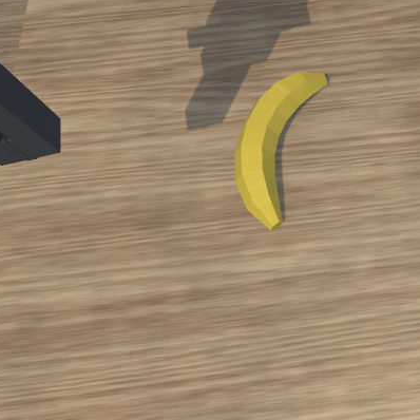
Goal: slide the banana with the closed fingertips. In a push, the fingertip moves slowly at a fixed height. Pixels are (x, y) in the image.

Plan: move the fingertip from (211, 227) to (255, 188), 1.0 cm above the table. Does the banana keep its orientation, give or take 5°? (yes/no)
no
